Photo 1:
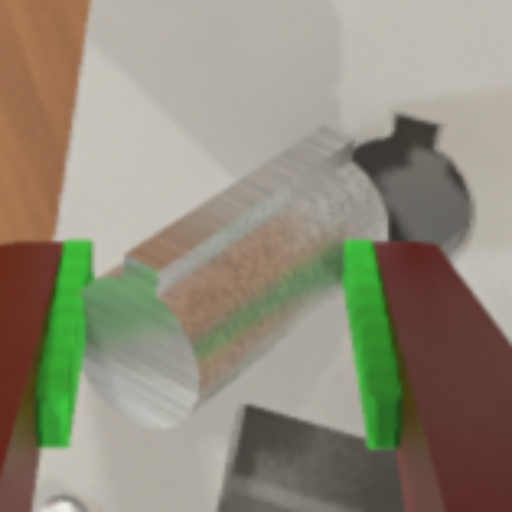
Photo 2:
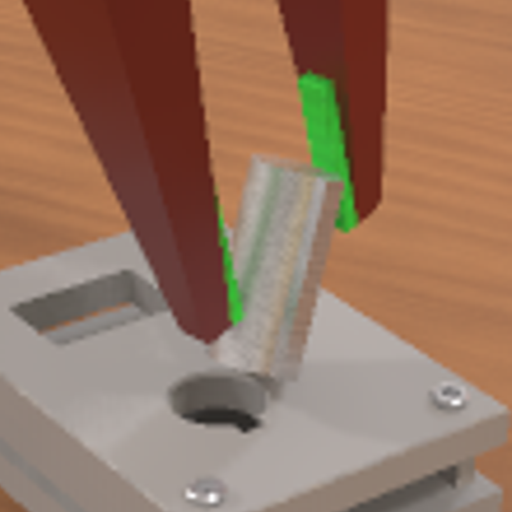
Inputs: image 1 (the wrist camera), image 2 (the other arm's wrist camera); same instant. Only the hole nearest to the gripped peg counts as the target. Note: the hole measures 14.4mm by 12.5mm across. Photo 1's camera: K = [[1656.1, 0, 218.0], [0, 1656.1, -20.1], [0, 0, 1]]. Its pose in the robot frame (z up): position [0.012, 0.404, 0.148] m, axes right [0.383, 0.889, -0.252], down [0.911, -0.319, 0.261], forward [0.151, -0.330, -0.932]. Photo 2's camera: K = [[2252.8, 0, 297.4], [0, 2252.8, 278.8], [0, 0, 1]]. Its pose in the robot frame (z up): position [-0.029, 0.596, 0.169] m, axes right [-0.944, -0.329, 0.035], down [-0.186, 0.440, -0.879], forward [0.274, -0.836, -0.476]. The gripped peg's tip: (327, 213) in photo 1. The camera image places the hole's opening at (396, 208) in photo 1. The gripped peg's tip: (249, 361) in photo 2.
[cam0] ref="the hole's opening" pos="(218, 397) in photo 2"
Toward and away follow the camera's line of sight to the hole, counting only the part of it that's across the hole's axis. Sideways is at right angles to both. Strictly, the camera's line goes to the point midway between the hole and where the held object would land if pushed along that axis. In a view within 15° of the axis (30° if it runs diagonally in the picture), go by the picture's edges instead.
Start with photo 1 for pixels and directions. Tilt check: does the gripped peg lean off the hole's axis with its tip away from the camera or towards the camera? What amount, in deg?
11.4° towards

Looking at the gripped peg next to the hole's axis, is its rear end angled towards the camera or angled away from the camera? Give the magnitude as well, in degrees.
11.4° away

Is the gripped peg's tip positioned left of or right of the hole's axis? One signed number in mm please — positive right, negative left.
-5.1

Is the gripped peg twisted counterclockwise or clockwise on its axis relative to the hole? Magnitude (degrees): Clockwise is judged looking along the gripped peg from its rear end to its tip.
1.0° counterclockwise

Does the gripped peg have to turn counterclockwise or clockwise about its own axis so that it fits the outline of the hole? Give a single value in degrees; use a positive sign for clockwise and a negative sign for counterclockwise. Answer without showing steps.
1.0

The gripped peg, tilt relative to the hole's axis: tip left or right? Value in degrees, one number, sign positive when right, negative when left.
18.6
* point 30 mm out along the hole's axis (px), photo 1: (329, 379)
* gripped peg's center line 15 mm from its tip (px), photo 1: (223, 288)
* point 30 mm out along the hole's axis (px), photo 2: (222, 187)
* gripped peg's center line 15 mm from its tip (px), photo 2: (276, 250)
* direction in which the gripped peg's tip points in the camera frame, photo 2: [-0.23, 0.96, 0.16]
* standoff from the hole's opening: 3.3 mm
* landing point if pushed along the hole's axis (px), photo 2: (249, 383)
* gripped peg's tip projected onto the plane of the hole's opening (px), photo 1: (334, 198)

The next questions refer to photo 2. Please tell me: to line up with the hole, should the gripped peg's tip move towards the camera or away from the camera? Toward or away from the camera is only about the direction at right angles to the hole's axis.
towards

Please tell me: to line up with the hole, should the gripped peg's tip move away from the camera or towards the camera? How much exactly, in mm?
3.6 mm towards

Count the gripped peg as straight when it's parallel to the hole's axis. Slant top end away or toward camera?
toward
